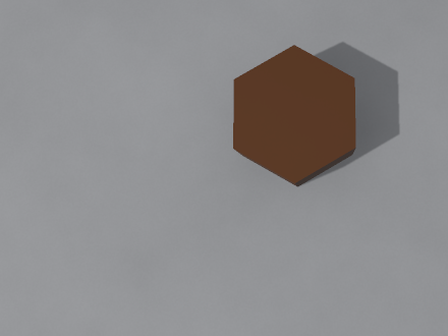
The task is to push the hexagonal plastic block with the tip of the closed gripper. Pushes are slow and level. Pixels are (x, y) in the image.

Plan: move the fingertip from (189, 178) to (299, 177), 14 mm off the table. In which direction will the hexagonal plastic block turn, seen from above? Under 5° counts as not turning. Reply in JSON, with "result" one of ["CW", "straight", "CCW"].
{"result": "CCW"}
